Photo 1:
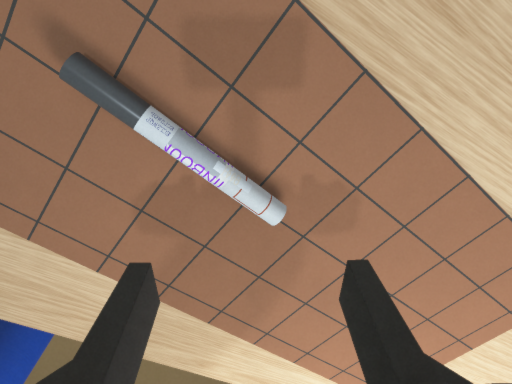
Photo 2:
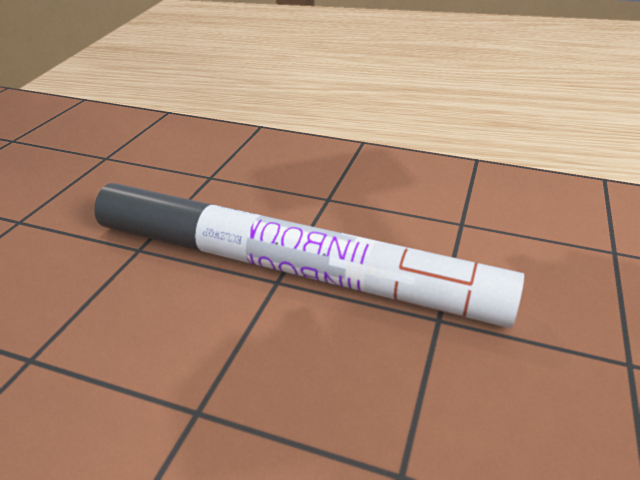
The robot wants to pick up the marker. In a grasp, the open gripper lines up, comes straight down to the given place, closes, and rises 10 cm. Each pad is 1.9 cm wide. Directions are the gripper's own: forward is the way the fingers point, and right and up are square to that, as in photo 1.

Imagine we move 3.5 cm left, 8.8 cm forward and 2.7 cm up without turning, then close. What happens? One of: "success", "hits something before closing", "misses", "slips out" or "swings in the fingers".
hits something before closing

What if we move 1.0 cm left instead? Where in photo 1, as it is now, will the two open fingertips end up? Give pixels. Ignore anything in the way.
[127, 284] and [314, 281]

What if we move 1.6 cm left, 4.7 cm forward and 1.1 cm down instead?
[152, 226] and [280, 225]

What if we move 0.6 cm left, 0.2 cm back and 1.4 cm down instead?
[142, 317] and [320, 314]
